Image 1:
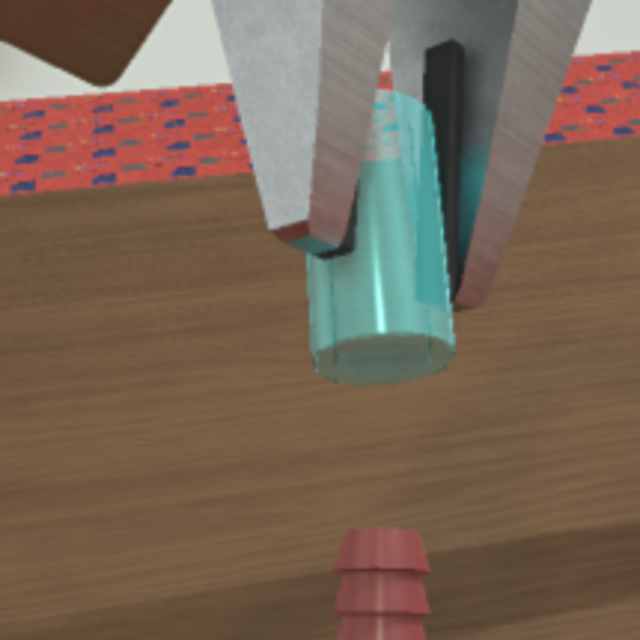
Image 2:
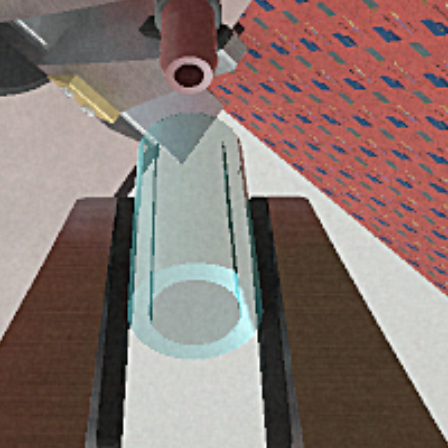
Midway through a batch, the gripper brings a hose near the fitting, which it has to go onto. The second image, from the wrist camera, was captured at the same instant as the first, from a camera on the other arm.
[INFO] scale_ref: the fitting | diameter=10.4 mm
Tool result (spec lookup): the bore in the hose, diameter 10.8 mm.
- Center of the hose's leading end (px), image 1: (384,362)
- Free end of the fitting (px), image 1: (381,533)
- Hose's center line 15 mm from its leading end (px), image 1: (374,241)
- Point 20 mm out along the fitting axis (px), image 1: (382,354)
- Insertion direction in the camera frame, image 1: [-0.01, 0.98, -0.22]
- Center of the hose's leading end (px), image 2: (190,154)
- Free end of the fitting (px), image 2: (188,75)
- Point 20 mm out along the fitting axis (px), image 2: (190,158)
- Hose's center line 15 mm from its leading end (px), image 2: (192,224)
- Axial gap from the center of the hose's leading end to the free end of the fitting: 19.1 mm
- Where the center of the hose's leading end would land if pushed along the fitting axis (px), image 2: (189,76)
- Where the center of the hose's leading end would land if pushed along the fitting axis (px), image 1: (382,533)

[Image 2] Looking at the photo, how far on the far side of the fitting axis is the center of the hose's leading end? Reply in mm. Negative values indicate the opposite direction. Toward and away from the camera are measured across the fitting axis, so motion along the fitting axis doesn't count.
+0.2

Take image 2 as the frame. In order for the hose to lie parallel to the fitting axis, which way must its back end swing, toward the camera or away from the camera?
Away

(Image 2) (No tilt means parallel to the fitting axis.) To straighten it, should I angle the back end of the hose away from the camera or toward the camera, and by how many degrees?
Away from the camera, 6.3 degrees

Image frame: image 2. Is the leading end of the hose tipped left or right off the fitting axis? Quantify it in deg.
Left, 0.7°
